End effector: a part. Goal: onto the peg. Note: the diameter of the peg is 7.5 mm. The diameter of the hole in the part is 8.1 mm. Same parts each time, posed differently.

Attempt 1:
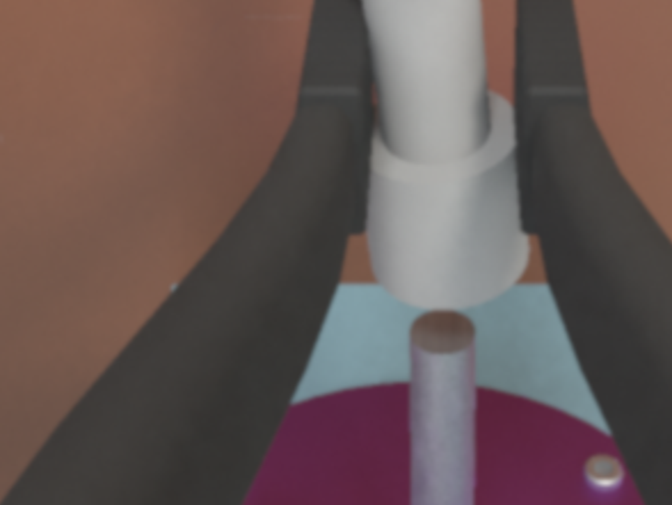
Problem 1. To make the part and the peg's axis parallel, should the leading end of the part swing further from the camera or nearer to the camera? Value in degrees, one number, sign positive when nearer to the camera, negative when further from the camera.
3
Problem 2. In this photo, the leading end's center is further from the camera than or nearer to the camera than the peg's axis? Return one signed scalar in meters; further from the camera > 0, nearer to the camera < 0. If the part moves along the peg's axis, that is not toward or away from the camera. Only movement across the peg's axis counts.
0.002
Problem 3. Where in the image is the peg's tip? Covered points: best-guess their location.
(442, 331)
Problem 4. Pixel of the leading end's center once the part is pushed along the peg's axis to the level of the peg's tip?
(450, 318)

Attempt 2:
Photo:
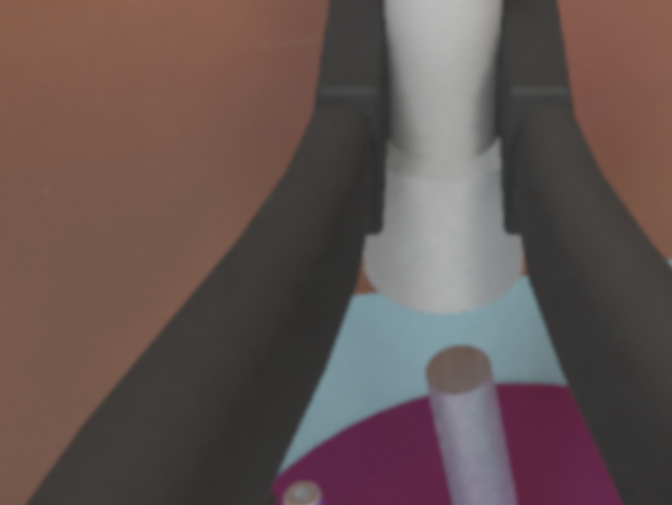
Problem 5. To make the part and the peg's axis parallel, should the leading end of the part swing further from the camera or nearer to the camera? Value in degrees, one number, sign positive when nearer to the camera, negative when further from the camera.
-1
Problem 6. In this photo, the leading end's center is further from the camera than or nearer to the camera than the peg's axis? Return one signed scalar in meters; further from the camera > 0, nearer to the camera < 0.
0.004
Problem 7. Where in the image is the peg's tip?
(458, 369)
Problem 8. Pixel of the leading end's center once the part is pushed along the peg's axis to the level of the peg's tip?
(458, 340)

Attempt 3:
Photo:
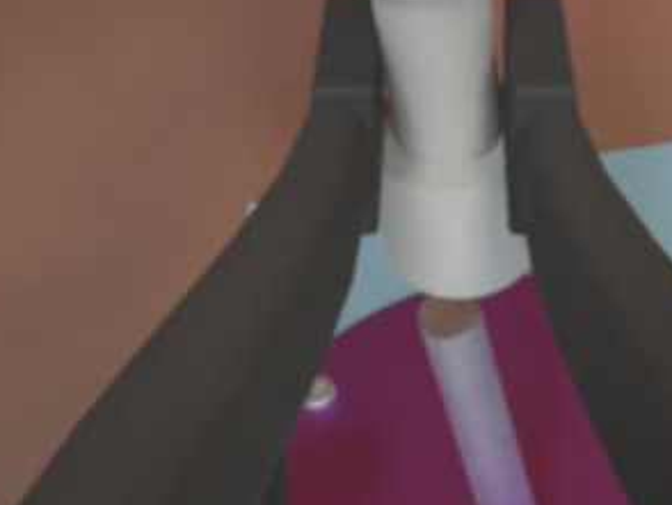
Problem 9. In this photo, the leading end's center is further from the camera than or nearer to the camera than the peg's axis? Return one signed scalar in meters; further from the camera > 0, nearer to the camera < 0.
-0.001
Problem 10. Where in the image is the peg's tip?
(448, 313)
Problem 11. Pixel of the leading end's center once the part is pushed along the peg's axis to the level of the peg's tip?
(483, 311)

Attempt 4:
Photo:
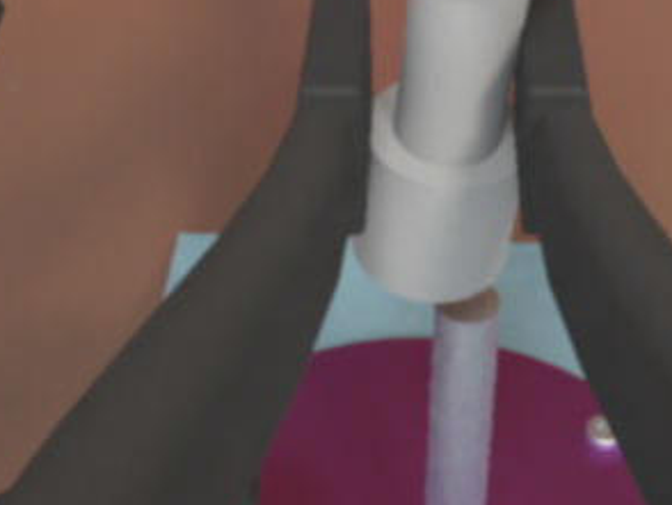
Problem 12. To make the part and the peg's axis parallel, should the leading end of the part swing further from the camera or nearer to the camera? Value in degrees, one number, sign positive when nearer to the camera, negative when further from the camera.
5
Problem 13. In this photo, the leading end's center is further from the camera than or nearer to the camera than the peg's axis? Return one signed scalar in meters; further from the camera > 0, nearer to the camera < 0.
0.001
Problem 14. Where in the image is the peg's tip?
(467, 300)
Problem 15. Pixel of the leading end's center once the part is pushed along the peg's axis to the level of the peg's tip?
(426, 295)
